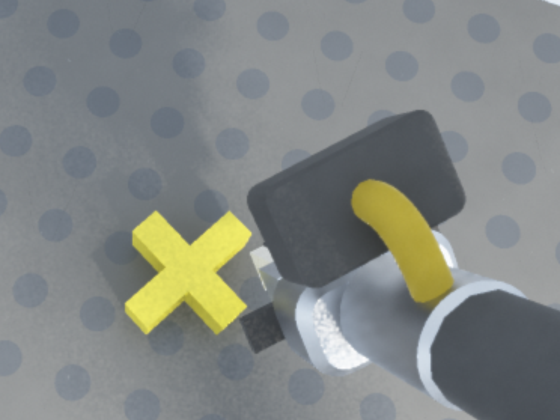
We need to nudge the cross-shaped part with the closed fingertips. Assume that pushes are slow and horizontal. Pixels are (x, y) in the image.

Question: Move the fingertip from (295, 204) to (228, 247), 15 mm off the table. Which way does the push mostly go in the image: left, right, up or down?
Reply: left

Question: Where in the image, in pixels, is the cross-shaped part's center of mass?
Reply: (187, 273)

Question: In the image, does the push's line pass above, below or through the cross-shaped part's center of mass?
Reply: Through it

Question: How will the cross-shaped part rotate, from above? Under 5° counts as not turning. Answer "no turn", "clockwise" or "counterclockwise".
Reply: no turn
